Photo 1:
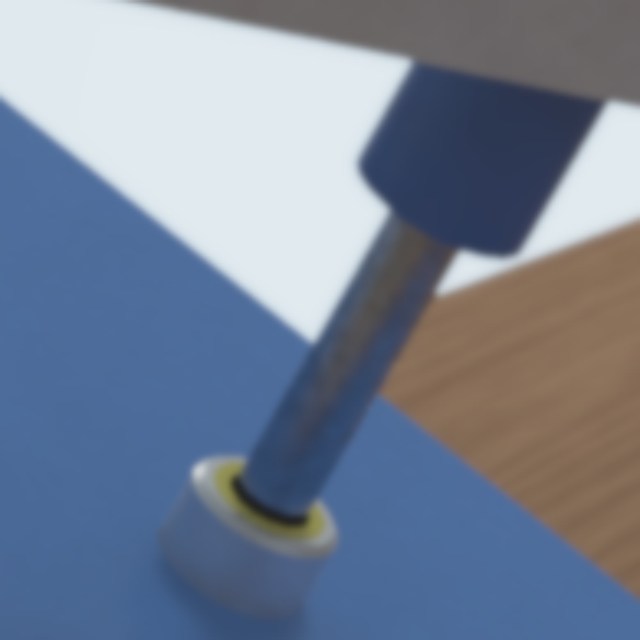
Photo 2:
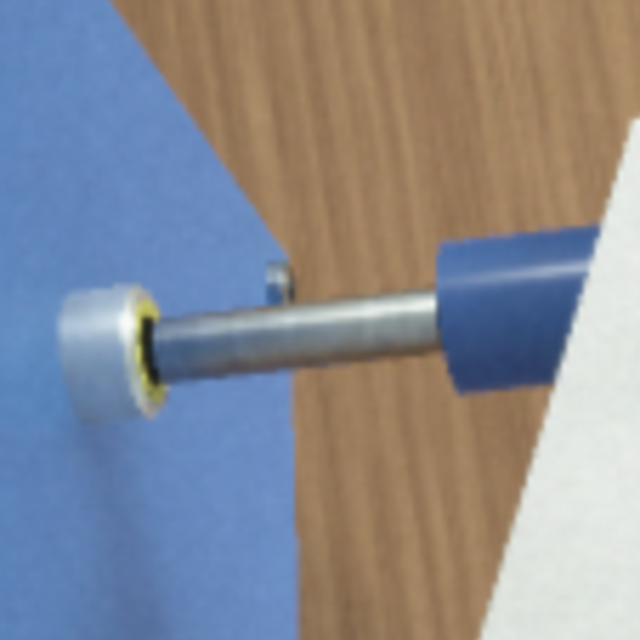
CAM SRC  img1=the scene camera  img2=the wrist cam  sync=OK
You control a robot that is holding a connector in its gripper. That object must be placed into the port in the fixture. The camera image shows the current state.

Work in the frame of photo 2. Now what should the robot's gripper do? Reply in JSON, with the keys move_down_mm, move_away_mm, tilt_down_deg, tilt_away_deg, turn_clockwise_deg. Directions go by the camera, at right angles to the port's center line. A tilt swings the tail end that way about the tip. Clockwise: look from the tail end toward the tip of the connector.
{"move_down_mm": -0.1, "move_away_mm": 0.0, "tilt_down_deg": 0, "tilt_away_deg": 0, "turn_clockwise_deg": 0}
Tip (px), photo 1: [270, 499]
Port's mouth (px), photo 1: [269, 500]
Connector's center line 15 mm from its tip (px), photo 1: [411, 254]
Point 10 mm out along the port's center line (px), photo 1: [362, 338]
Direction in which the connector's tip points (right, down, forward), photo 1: [-0.49, 0.81, 0.32]
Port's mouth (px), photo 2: [150, 350]
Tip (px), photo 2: [153, 352]
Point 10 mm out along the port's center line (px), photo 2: [316, 332]
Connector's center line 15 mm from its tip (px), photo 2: [402, 324]
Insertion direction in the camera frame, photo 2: [-0.99, 0.11, 0.06]
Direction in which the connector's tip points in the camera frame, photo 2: [-0.99, 0.11, 0.06]
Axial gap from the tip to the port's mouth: 0 mm
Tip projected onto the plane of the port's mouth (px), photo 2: [151, 352]
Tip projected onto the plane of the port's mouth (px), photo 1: [269, 501]
